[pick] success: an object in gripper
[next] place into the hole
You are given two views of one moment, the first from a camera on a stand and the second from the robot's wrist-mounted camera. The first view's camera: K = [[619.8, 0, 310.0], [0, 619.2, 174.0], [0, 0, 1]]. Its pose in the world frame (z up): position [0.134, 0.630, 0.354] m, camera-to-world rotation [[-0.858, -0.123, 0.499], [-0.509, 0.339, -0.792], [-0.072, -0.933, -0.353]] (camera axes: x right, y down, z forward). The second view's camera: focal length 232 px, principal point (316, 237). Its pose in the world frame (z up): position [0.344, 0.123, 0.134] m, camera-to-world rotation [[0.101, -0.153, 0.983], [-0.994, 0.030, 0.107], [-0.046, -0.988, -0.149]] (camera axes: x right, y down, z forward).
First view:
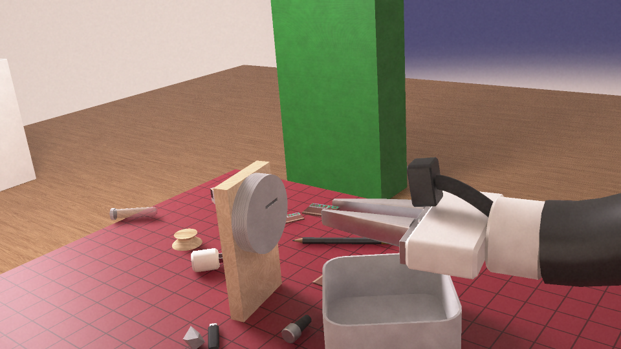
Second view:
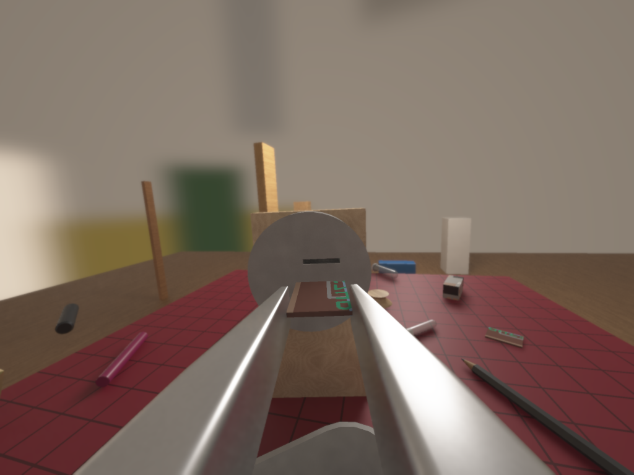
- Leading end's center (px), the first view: (307, 208)
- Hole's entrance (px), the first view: (271, 203)
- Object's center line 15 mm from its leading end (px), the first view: (320, 210)
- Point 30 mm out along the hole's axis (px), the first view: (296, 206)
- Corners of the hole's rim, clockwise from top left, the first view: (265, 206), (277, 197), (277, 200), (265, 209)
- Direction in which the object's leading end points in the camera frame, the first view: [-0.89, -0.10, 0.44]
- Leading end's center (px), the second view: (320, 283)
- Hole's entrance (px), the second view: (321, 261)
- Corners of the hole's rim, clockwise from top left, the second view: (302, 259), (339, 258), (340, 262), (303, 264)
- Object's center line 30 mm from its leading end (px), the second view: (319, 311)
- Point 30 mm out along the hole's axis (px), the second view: (321, 275)
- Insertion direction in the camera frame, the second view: [0.03, -0.15, 0.99]
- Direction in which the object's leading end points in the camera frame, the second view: [0.02, -0.15, 0.99]
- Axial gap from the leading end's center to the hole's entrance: 42.7 mm
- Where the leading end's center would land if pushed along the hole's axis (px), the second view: (321, 261)
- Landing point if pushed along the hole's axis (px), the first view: (271, 203)
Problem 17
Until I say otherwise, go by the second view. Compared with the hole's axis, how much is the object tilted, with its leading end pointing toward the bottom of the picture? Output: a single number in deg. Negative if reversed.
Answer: 0
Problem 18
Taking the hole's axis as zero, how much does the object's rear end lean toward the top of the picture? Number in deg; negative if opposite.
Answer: 0
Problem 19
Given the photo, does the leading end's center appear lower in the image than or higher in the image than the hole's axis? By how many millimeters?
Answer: Lower, 0.2 mm
